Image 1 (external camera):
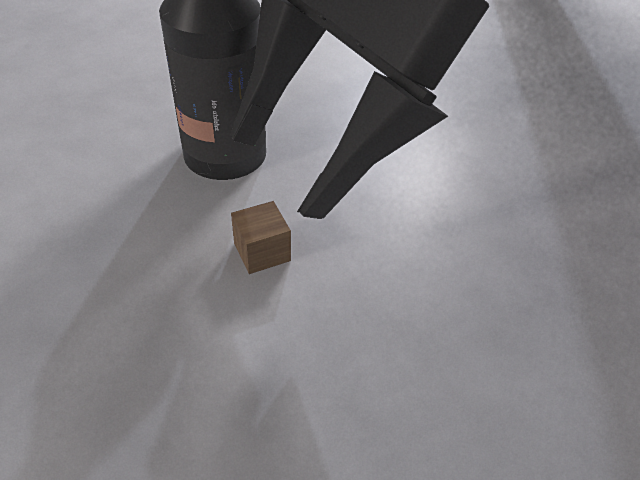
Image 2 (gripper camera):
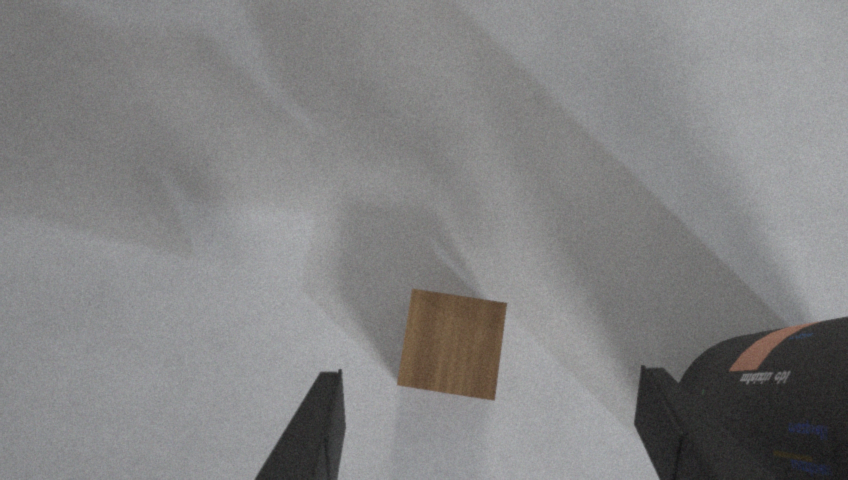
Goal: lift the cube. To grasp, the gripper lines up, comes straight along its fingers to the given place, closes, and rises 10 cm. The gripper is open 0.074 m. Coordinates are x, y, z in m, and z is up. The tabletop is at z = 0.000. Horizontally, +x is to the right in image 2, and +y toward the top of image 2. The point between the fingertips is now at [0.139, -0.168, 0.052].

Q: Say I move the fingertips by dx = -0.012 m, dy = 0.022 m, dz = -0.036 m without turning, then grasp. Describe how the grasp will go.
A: It's held firmly, and lifts cleanly.

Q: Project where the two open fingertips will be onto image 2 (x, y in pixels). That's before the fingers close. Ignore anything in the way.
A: [323, 325] and [559, 322]

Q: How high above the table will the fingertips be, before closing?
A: 0.016 m
